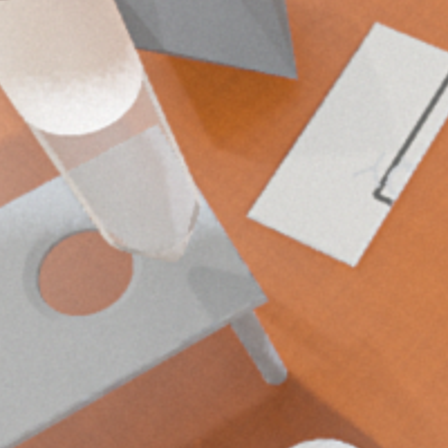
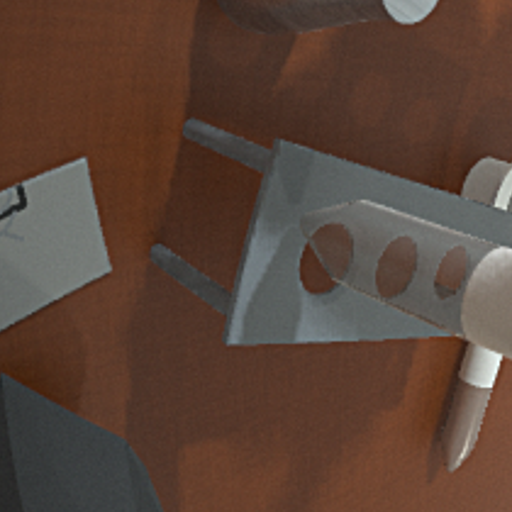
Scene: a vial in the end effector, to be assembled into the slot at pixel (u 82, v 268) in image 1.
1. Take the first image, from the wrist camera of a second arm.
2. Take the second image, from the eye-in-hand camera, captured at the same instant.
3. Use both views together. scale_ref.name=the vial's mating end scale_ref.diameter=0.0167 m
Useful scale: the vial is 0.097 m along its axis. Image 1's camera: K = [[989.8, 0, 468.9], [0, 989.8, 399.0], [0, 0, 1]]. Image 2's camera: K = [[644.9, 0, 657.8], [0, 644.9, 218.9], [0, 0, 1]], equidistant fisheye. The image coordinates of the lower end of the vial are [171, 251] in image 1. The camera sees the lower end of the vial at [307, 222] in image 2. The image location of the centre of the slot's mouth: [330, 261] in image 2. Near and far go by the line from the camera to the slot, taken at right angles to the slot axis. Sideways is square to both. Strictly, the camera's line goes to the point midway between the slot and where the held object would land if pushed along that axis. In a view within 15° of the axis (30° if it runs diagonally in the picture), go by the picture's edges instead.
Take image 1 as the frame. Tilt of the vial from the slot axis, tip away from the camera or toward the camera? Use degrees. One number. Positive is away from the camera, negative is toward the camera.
2

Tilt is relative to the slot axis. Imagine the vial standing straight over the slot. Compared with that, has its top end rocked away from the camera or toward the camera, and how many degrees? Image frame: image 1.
Toward the camera, 2 degrees.

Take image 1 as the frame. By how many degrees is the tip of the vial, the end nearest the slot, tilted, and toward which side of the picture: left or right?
2° to the left

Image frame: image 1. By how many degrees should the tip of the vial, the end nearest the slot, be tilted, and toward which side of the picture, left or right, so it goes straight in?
2° to the right

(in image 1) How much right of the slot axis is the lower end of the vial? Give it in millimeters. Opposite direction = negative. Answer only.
14
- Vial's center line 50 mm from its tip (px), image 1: [70, 69]
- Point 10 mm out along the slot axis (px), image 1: [59, 241]
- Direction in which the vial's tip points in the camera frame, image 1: [-0.03, 0.32, 0.95]
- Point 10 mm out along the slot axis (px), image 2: [360, 276]
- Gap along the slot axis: 4 mm
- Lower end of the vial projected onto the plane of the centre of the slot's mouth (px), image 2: [294, 216]
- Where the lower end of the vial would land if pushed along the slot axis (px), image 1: [178, 262]

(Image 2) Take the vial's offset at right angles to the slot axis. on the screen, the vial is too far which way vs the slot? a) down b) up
b

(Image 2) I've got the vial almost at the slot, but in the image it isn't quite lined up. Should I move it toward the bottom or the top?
bottom

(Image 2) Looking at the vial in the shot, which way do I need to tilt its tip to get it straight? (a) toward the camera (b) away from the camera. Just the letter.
a
